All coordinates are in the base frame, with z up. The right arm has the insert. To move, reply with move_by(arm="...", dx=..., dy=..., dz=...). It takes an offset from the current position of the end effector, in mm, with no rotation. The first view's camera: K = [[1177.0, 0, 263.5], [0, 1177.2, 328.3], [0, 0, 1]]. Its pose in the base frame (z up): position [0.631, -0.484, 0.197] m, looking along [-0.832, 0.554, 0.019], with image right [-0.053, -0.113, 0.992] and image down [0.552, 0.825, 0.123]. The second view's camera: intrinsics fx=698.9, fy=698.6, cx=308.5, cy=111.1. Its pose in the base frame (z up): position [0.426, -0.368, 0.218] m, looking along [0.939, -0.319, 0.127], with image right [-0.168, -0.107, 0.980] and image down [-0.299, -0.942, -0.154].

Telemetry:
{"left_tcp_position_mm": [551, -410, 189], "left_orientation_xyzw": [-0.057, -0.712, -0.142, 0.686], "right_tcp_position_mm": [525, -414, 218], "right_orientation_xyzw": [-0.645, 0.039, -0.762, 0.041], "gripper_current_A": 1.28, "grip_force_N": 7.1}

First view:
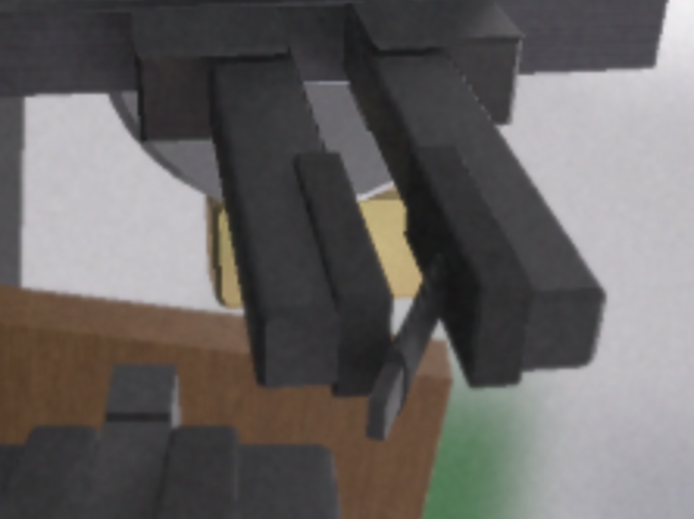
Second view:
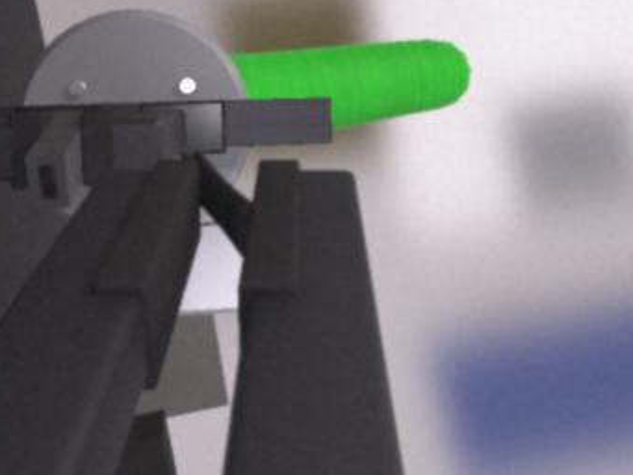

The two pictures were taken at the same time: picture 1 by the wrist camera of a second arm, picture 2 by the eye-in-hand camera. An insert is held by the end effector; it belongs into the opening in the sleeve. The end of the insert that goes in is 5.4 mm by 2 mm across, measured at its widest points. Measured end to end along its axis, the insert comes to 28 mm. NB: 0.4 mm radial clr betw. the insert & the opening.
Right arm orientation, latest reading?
[-0.645, 0.039, -0.762, 0.041]

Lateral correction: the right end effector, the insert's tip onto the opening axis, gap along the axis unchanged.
move_by(arm="right", dx=1, dy=0, dz=-23)
